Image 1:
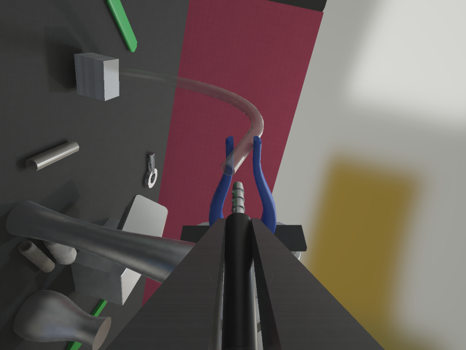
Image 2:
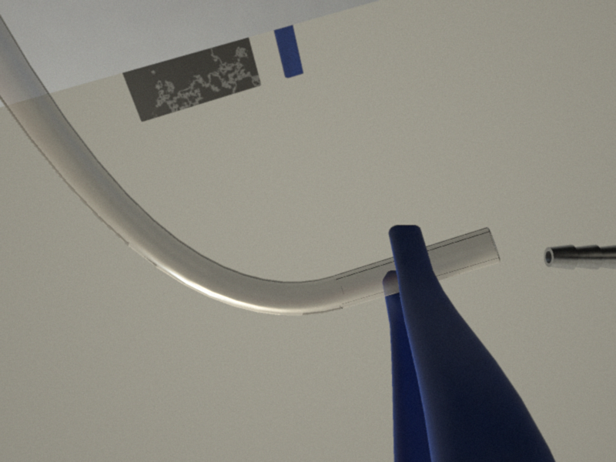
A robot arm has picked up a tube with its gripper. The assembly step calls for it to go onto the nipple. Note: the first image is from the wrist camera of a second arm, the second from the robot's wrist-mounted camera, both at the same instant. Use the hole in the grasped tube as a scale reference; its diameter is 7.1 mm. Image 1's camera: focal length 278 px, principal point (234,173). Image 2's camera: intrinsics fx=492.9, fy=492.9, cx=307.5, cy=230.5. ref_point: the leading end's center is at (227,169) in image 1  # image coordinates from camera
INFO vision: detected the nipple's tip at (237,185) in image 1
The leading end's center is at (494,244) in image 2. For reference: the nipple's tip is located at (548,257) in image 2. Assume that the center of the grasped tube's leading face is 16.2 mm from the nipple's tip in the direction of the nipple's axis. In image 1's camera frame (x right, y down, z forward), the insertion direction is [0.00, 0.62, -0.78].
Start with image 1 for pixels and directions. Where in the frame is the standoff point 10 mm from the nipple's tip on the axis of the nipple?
(237,173)
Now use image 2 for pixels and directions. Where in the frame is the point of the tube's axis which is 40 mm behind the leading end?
(346,289)
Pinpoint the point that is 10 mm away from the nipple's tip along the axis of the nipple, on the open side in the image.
(510,257)
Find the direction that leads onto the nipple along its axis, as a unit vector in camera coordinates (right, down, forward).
[1.00, 0.00, 0.00]
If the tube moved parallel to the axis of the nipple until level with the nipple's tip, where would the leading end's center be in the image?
(559,244)
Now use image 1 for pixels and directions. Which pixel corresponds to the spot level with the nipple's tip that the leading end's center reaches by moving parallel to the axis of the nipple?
(226,188)
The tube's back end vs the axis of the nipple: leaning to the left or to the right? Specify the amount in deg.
Right, 25°
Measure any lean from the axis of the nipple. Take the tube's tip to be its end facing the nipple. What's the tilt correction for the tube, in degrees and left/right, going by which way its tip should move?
25° right
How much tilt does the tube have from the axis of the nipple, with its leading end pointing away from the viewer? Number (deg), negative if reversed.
+2
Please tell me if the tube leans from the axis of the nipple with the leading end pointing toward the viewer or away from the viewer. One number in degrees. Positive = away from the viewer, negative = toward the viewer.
+2
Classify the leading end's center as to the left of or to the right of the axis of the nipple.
Left
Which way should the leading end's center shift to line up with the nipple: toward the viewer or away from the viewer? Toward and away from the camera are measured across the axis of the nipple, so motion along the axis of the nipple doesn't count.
Toward
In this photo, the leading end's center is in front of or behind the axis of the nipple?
Behind
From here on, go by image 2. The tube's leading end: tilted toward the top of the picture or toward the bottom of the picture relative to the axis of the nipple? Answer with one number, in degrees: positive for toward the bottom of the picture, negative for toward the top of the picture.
-18
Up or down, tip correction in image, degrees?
Down 18°
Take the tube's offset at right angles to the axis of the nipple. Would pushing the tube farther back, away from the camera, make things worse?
No
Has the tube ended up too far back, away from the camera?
No
